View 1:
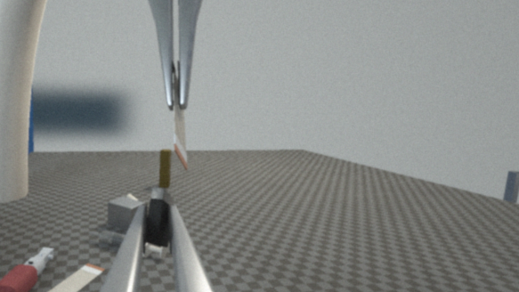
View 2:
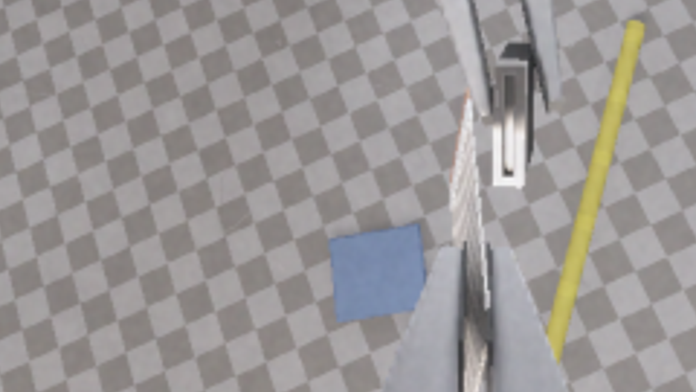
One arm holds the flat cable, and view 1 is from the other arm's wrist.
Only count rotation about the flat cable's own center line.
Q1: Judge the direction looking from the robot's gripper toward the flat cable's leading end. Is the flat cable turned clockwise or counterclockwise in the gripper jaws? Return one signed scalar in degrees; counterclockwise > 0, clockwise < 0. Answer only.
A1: -9

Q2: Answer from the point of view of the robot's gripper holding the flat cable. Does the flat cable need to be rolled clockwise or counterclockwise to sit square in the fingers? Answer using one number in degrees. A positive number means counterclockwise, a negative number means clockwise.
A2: +9

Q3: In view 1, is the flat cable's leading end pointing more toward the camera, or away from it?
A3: toward

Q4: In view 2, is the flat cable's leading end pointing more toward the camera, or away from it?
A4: away
